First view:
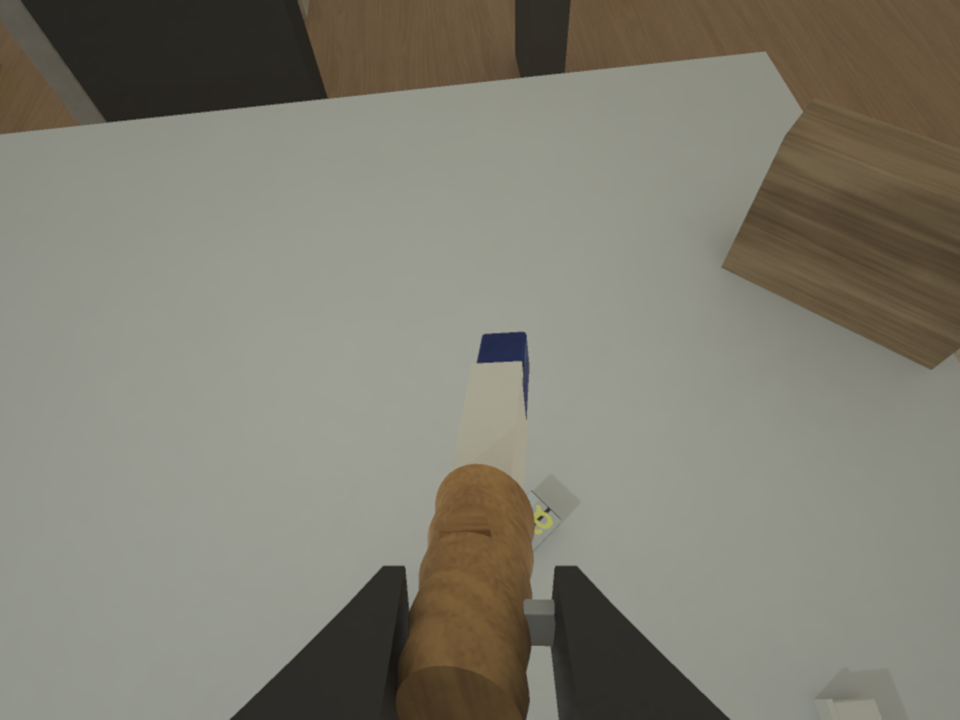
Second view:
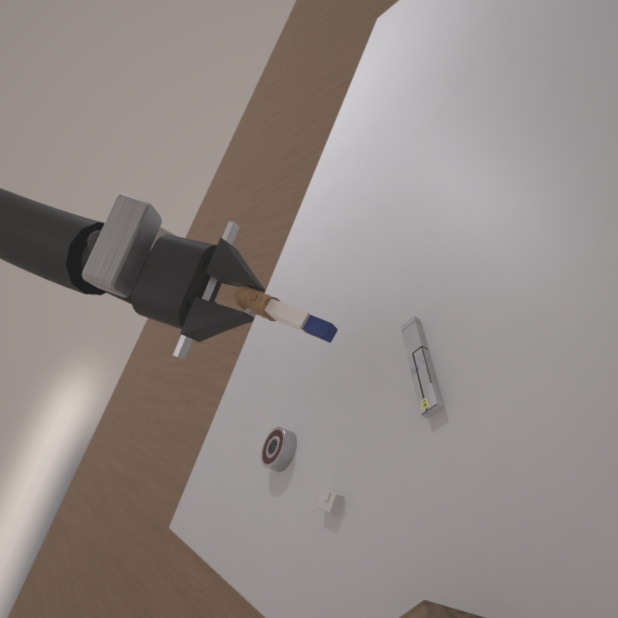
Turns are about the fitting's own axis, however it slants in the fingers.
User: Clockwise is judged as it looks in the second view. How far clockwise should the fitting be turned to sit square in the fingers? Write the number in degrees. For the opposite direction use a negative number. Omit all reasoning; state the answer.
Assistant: -7

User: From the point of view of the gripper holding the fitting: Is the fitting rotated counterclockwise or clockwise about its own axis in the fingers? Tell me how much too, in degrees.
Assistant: Counterclockwise, 7°

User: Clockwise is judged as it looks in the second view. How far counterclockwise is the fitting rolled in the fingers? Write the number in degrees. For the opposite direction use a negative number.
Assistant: -7
